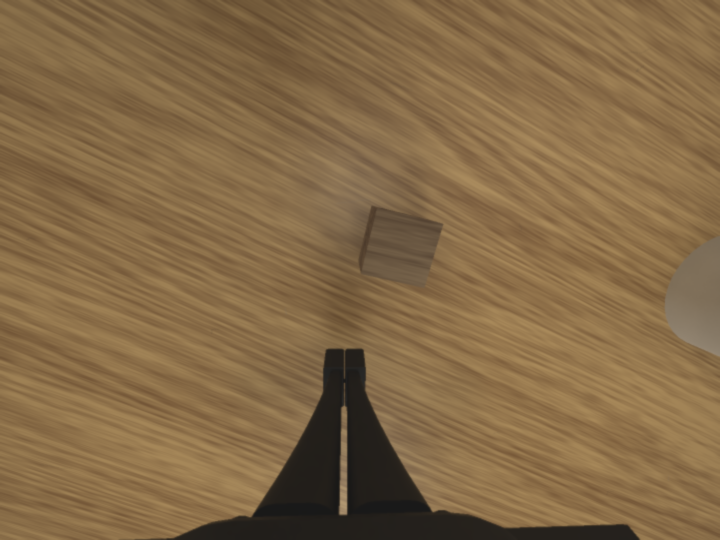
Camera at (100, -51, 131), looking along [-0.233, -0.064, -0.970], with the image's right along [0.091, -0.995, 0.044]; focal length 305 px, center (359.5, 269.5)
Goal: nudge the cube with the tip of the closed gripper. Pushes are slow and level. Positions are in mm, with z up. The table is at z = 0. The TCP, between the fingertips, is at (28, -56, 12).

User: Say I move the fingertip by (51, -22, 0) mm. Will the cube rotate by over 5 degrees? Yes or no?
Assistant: Yes
